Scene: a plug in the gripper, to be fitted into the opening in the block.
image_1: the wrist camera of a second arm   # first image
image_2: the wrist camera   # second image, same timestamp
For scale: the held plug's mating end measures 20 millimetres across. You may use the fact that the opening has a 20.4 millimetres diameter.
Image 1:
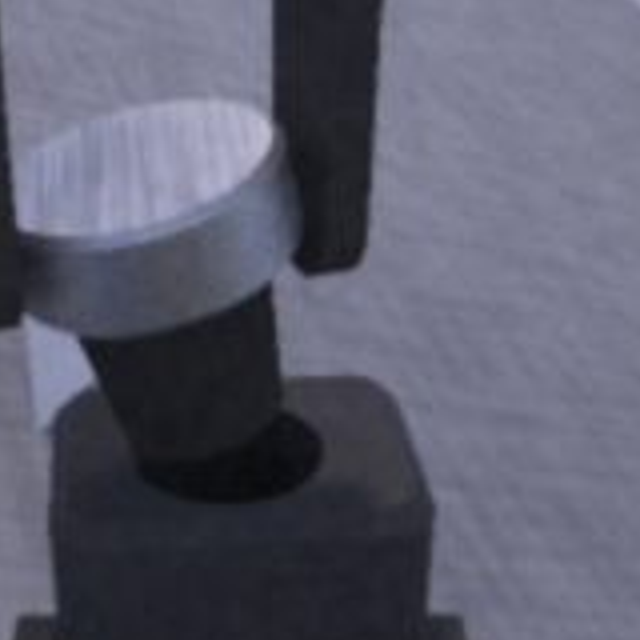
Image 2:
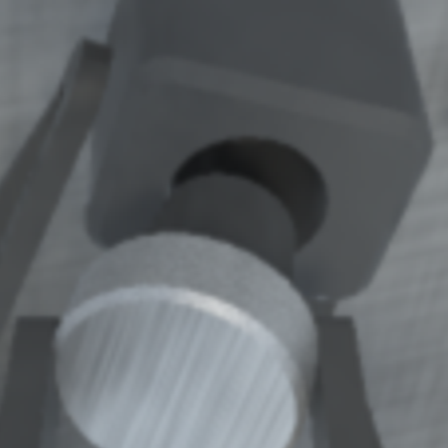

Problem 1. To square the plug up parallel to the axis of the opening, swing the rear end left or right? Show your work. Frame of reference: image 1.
Leading end at (202, 408)
20 mm back along its center line: (153, 237)
If it were straight, that would be at (198, 226)
The difference has a component of 45.1 px left
At about 10.62 px/mm, that's 45.1 / 10.62 = 4.2 mm
Its rear end leans asin(4.2 / 20) = 12° that way, so its leading end points right
Answer: Right

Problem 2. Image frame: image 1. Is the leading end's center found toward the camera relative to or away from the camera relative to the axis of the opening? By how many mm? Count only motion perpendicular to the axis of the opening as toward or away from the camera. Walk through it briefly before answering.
Image 1: leading end at (202, 408), opening at (227, 449)
Image 2: leading end at (227, 231), opening at (246, 203)
Let g be the gap along the axis, d the offset away from image 1's camera, and s the offset to the right in image 1
s ≈ -2.4 mm
In image 1 it looks 4.2 mm out along the axis: 0.85 g + 0.53 d + 0.01 s = 4.2
In image 2 it looks 3.2 mm out along the axis: 0.62 g - 0.72 d + 0.31 s = 3.2
Solving: g = 5.5 mm, d = -0.8 mm
Answer: 0.8 mm toward

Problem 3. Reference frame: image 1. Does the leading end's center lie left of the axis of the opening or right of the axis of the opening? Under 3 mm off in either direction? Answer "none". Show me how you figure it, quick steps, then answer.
Leading end at (202, 408), opening at (227, 449)
Gap along the axis ≈ 5.4 mm
Pushed straight in, it lands at (203, 454)
Its miss has a component of 23.4 px left
Scale that way ≈ 9.61 px/mm
Offset = 23.4 / 9.61 = 2.4 mm
Answer: none

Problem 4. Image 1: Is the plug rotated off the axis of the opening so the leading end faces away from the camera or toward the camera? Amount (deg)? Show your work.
If it were straight, the plug would be seen about 60° from end-on
It's seen about 57° from end-on
Its rear end leans 60 - 57 = 3° toward the camera, so its leading end points away from the camera
Answer: 3 degrees away

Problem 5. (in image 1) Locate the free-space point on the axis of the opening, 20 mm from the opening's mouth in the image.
(225, 274)

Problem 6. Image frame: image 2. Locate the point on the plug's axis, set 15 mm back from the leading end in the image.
(200, 314)

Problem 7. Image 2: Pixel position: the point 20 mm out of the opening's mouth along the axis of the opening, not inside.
(252, 315)

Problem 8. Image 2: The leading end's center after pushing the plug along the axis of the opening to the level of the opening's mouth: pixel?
(226, 203)

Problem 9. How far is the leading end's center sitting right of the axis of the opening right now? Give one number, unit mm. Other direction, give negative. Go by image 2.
-2.5

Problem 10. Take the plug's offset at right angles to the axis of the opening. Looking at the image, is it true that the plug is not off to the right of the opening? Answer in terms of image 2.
Yes
